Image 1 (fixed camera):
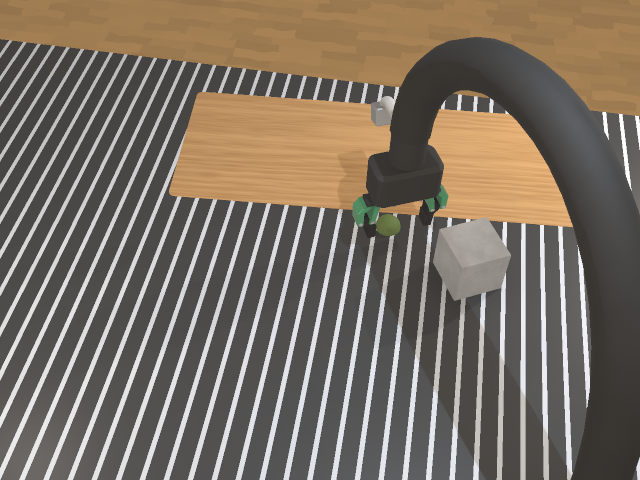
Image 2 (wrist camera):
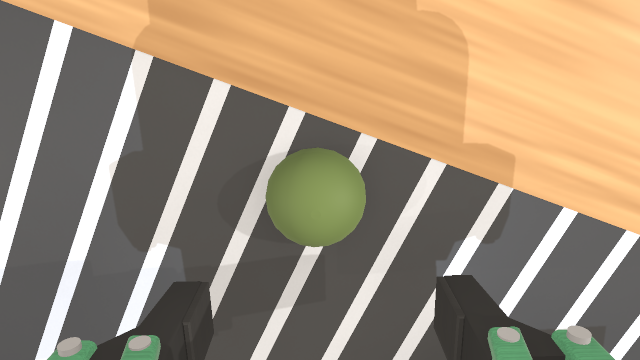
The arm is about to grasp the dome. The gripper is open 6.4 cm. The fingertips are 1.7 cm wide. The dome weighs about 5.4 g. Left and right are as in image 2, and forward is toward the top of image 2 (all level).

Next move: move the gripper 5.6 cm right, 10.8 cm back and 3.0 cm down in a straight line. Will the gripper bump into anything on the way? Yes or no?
Yes
